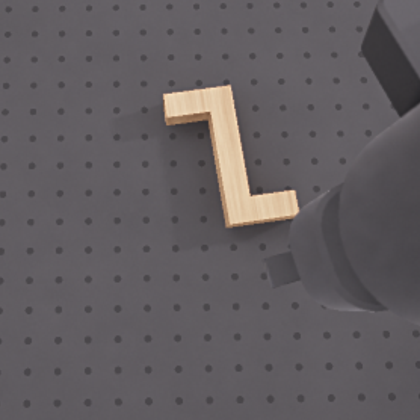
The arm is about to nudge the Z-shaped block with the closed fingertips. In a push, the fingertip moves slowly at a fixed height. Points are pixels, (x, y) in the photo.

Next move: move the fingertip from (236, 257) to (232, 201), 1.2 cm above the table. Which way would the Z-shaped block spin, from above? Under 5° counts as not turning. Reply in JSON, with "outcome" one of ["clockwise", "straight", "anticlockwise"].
{"outcome": "straight"}
